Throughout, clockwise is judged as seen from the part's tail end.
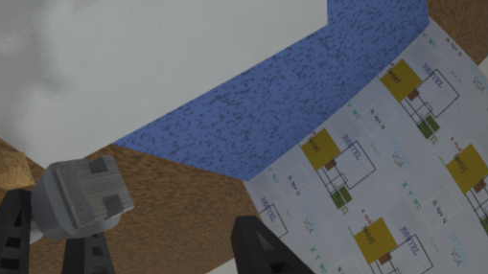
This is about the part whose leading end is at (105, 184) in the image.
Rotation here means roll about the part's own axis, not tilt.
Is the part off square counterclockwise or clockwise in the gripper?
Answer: Clockwise
